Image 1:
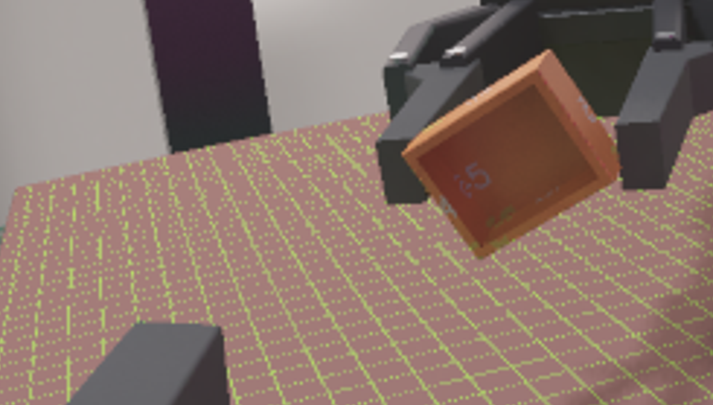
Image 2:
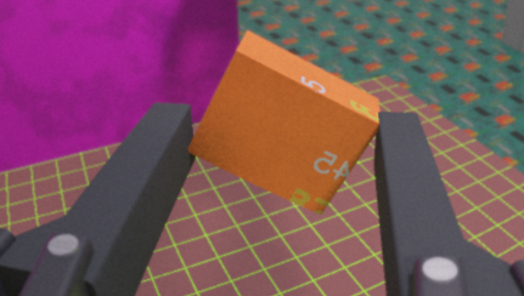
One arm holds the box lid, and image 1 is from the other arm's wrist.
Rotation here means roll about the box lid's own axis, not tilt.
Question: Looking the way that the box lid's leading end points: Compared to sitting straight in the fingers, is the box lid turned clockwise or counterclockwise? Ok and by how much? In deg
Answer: 27° clockwise

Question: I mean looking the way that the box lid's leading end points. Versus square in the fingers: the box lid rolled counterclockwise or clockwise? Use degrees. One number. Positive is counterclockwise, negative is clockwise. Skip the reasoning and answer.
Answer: -27

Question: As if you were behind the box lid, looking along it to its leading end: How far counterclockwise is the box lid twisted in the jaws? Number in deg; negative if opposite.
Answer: -27

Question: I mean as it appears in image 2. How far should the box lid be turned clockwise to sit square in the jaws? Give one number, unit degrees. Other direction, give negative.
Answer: -27

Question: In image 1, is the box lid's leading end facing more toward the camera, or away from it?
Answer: Toward

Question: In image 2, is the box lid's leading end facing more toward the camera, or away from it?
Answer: Away
